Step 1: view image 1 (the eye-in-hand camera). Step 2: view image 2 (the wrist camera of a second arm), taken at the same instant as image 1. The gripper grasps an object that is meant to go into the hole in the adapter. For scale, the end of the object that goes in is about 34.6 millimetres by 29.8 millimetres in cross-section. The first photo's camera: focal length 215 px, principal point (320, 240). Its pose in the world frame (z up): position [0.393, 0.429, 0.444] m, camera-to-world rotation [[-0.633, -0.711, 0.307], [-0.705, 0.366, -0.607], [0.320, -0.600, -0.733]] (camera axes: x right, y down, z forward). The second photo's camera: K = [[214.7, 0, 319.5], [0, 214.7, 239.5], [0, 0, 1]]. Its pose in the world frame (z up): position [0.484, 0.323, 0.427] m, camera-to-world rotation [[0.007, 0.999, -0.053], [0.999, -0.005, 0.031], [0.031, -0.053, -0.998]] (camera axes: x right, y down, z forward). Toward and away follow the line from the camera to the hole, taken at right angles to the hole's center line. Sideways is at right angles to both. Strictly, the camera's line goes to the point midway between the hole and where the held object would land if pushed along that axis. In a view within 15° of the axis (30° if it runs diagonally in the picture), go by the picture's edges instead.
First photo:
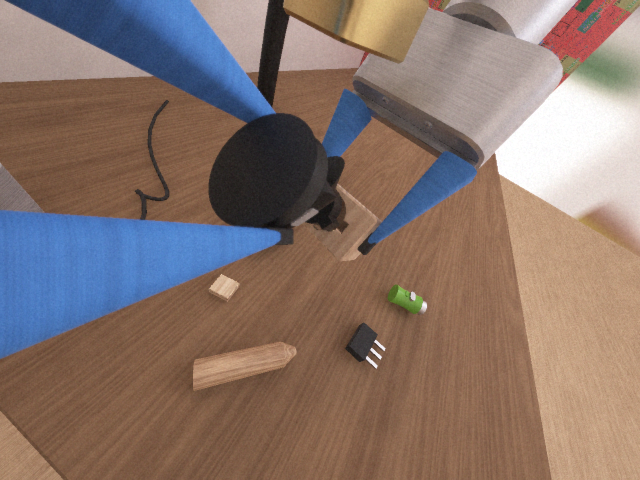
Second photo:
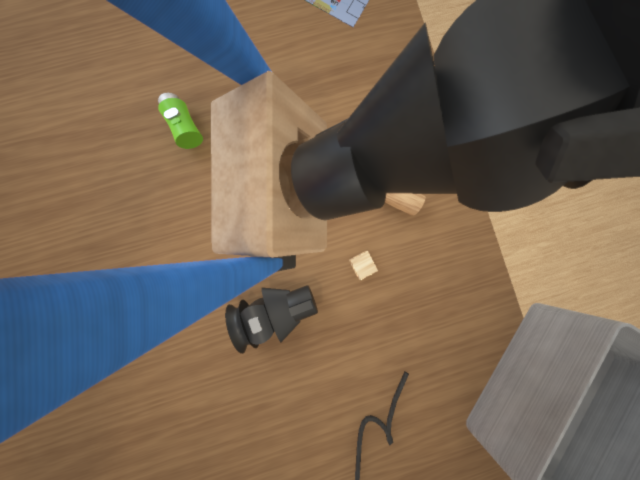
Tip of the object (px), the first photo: (322, 205)
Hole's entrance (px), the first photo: (326, 211)
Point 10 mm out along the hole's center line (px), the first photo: (320, 209)
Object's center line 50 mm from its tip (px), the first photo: (293, 190)
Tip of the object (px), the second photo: (315, 183)
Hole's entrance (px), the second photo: (304, 181)
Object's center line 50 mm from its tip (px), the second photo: (472, 128)
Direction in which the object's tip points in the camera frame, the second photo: [-0.81, 0.13, 0.57]
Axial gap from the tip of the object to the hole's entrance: 7.5 mm
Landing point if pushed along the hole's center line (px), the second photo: (300, 185)
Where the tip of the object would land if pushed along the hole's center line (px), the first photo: (326, 206)
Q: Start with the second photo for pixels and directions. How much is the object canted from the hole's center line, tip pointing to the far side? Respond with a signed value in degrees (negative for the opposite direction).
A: 1.3
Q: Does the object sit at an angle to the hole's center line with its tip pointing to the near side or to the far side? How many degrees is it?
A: Far side, 1.3 degrees
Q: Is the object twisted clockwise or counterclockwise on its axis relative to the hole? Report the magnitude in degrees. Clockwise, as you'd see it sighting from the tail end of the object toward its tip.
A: Clockwise, 17.2 degrees
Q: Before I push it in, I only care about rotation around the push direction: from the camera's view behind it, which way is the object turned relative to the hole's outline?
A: Clockwise
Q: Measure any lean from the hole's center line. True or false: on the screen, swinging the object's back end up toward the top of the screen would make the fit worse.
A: True
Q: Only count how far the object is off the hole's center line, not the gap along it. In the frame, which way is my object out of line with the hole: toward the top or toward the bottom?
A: bottom
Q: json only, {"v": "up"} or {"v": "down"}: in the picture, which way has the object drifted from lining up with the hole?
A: {"v": "down"}
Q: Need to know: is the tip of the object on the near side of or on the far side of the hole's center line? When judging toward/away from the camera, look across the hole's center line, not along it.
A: Near side
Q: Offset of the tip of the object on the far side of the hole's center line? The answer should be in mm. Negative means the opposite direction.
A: -3.4
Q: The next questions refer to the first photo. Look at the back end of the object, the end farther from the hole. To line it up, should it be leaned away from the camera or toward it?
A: Away
